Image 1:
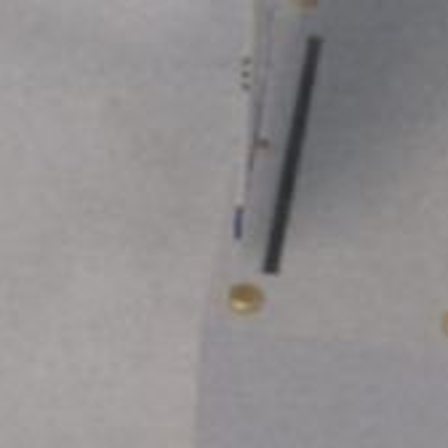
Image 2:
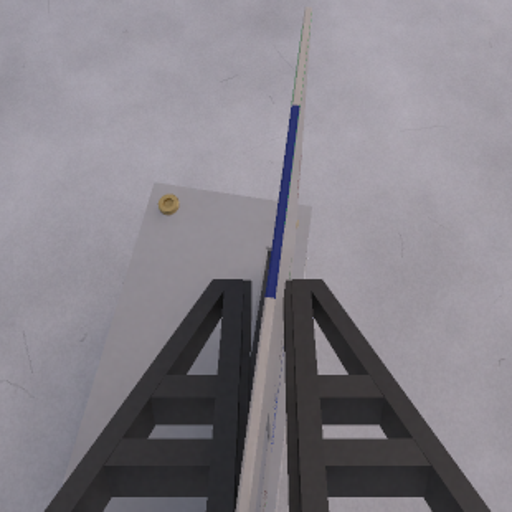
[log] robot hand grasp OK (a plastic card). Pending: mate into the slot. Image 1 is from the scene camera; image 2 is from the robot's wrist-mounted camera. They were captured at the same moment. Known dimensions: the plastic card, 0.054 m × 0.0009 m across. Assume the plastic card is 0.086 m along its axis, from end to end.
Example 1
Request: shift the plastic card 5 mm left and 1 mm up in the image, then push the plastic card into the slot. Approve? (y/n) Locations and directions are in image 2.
Yes. It's already straight, so go ahead.

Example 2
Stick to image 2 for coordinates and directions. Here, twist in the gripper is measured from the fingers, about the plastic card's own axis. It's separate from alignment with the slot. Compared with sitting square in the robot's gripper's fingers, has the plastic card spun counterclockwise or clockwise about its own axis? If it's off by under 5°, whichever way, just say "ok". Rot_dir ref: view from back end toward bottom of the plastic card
clockwise
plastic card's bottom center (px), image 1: (257, 120)
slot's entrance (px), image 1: (293, 147)
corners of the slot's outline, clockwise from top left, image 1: (308, 32), (322, 34), (278, 271), (262, 269)
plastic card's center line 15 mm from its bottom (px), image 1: (262, 37)
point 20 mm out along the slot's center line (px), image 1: (301, 38)
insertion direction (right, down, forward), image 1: [-0.01, 0.67, 0.74]
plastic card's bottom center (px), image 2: (277, 382)
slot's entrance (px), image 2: (251, 380)
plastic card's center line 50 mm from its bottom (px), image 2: (278, 322)
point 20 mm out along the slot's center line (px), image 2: (248, 362)
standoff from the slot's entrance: 4 mm
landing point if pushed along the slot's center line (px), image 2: (277, 385)
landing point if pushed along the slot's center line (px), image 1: (256, 143)

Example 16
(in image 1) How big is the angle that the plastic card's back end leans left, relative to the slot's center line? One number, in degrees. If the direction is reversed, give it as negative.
0
